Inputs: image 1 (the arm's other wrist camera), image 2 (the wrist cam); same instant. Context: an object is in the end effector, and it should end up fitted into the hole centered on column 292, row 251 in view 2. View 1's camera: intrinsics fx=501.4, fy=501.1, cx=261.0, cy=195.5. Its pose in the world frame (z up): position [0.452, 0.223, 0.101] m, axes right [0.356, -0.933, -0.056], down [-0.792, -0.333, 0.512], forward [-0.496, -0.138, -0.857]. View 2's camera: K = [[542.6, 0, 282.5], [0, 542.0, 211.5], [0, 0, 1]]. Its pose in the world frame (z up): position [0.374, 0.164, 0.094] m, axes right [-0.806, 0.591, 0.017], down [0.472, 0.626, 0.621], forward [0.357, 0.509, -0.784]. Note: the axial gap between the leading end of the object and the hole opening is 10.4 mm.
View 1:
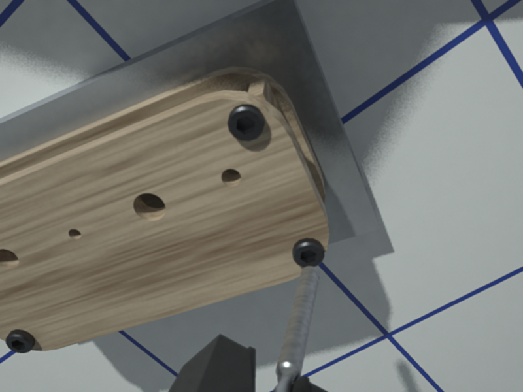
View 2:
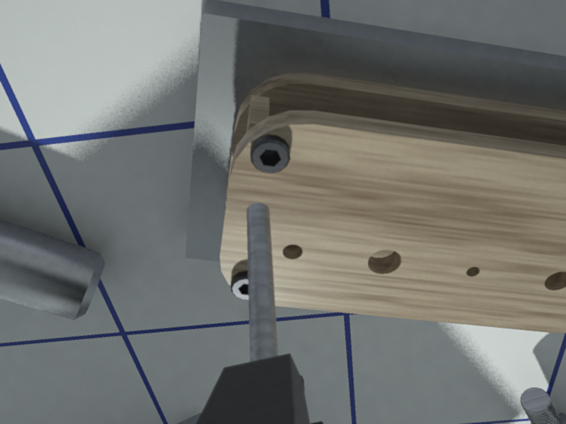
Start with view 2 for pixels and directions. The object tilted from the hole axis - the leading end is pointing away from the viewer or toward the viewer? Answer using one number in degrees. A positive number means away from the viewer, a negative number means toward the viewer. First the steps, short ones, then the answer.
If it were straight, the object would be seen about 38° from end-on
It's seen about 50° from end-on
Its rear end leans 50 - 38 = 12° away from the viewer, so its leading end points toward the viewer
Answer: -12

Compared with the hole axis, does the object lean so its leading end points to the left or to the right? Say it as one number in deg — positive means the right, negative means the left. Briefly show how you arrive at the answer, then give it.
Leading end at [257, 208]
20 mm back along its center line: [263, 343]
If it were straight, that would be at [254, 322]
The difference has a component of 8.0 px to the right
At about 9.04 px/mm, that's 8.0 / 9.04 = 0.9 mm
Its rear end leans asin(0.9 / 20) = 3° that way, so its leading end points to the left
Answer: -3

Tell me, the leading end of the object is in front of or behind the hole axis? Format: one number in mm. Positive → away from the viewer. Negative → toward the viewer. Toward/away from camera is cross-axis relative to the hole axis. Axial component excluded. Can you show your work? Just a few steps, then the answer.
View 2: leading end at [257, 208], hole at [292, 251]
View 1: leading end at [310, 273], hole at [231, 177]
Let g be the gap along the axis, d the offset away from view 2's camera, and s the offset to the right in view 2
s ≈ -5.2 mm
In view 2 it looks -6.1 mm out along the axis: 0.68 g + 0.73 d + 0.03 s = -6.1
In view 1 it looks 12.6 mm out along the axis: 0.49 g - 0.61 d + 0.62 s = 12.6
Solving: g = 10.3 mm, d = -17.7 mm
Answer: -17.7
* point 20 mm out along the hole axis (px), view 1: [215, 246]
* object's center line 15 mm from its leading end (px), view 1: [298, 328]
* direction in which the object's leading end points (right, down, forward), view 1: [0.20, -0.37, 0.91]
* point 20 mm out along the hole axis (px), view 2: [296, 346]
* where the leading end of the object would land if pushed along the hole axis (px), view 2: [259, 166]
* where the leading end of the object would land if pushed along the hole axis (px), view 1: [309, 236]

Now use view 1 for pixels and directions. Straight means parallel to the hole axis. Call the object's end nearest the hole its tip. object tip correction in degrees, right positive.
-9

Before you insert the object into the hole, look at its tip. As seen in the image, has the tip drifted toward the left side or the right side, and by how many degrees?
The right side, 9 degrees
